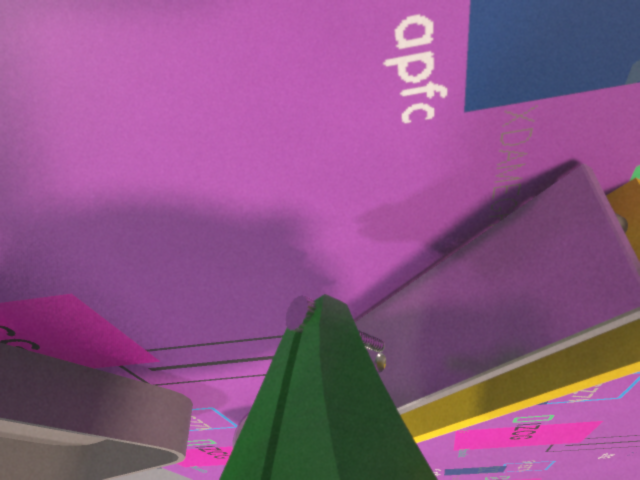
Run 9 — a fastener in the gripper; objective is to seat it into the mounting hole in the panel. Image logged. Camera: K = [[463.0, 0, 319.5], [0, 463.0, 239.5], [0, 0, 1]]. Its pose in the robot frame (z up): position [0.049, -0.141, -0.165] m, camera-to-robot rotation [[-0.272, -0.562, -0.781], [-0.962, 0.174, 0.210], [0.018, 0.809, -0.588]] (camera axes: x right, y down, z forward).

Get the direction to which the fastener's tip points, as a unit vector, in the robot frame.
[-0.83, -0.56, 0.03]
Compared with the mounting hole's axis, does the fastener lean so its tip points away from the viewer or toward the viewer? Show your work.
If it were straight, the fastener would be seen about 55° from end-on
It's seen about 47° from end-on
Its rear end leans 55 - 47 = 8° toward the viewer, so its tip points away from the viewer
Answer: away
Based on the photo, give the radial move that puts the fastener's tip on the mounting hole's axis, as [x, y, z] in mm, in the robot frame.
[-9.3, 9.8, -2.7]
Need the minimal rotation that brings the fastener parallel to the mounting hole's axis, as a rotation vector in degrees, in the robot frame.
[1, -1, 10]
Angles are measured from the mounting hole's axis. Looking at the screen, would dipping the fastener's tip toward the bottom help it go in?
No
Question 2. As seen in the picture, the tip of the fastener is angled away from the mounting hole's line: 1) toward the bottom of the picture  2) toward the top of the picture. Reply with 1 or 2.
1
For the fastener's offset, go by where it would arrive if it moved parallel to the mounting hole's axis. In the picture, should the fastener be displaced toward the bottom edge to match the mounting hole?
Yes
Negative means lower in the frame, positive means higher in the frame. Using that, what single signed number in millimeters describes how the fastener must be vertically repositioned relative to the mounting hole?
-3.7 mm
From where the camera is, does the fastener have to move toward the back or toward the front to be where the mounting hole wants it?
back
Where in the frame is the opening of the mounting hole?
(380, 362)
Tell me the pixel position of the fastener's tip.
(380, 346)
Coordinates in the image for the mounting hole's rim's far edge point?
(375, 361)
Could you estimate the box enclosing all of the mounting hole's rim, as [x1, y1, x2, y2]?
[375, 354, 385, 371]
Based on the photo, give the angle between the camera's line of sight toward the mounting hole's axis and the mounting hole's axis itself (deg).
54°
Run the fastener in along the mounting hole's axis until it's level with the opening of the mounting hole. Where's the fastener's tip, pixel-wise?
(416, 354)
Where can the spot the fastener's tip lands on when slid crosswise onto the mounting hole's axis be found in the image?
(346, 355)
